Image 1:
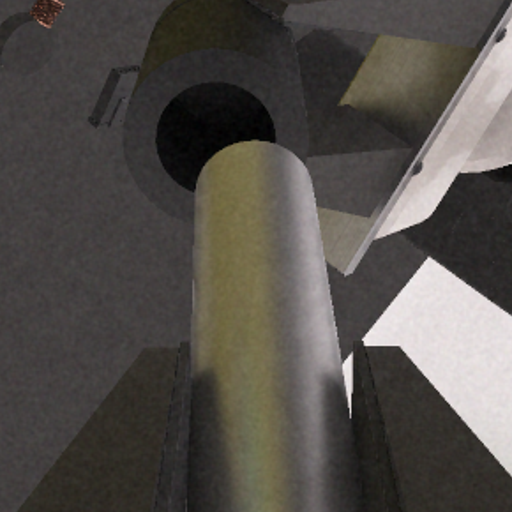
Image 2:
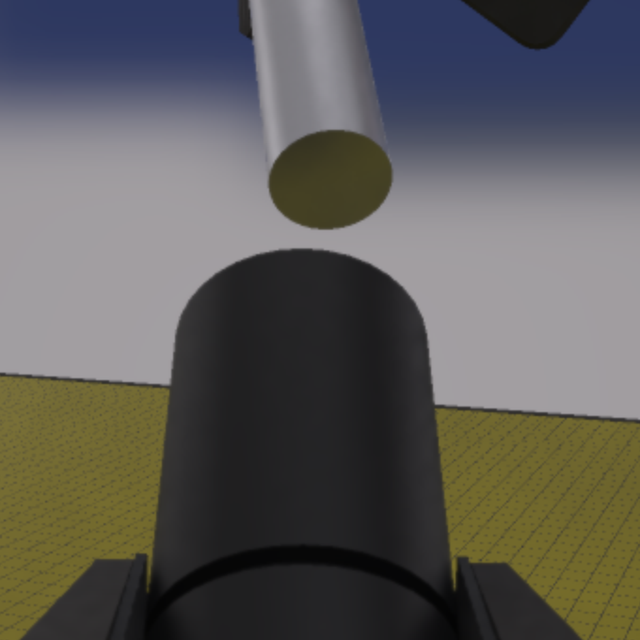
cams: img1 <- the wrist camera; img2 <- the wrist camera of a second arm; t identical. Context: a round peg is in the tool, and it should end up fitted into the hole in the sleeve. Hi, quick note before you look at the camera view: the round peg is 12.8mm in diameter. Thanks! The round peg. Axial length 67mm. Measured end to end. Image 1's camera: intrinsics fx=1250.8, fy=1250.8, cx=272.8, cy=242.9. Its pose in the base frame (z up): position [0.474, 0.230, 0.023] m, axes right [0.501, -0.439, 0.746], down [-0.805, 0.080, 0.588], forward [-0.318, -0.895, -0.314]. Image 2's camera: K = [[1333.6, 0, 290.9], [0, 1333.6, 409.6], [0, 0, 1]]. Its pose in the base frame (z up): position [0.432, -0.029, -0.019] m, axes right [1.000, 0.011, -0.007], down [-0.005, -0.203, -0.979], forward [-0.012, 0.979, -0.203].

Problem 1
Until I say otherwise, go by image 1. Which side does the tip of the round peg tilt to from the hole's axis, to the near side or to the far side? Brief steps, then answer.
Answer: If it were straight, the round peg would be seen about 20° from end-on
It's seen about 26° from end-on
Its back end leans 26 - 20 = 6° to the far side, so its tip points to the near side
Answer: Near side
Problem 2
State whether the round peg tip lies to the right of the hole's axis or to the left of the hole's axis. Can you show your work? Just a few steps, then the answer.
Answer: Tip at (254,194), hole at (215,140)
Gap along the axis ≈ 22.2 mm
Pushed straight in, it lands at (253,134)
Its miss has a component of 37.4 px right
Scale that way ≈ 8.01 px/mm
Offset = 37.4 / 8.01 = 4.7 mm
Answer: Right
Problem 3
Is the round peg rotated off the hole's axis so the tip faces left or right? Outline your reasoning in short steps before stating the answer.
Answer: Tip at (254,194)
50 mm back along its center line: (274,495)
If it were straight, that would be at (257,433)
The difference has a component of 21.0 px right
At about 13.83 px/mm, that's 21.0 / 13.83 = 1.5 mm
Its back end leans asin(1.5 / 50) = 2° that way, so its tip points left
Answer: Left
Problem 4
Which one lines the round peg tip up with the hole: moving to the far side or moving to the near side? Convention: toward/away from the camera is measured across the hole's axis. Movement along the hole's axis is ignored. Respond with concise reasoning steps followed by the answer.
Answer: Image 1: tip at (254,194), hole at (215,140)
Image 2: tip at (330,181), hole at (301,350)
Let g be the gap along the axis, d the offset away from image 1's camera, and s the offset to the right in image 1
s ≈ 4.7 mm
In image 1 it looks 5.5 mm out along the axis: 0.3 g + 0.95 d - 0.05 s = 5.5
In image 2 it looks 17.3 mm out along the axis: 0.65 g + 0.34 d + 0.67 s = 17.3
Solving: g = 22.3 mm, d = -1.0 mm
Answer: Far side
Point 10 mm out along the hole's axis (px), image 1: (213,166)
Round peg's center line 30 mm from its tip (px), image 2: (306,22)
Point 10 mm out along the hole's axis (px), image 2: (301,283)
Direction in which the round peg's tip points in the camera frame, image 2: [0.08, 0.74, -0.67]
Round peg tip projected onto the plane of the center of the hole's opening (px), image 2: (334,319)
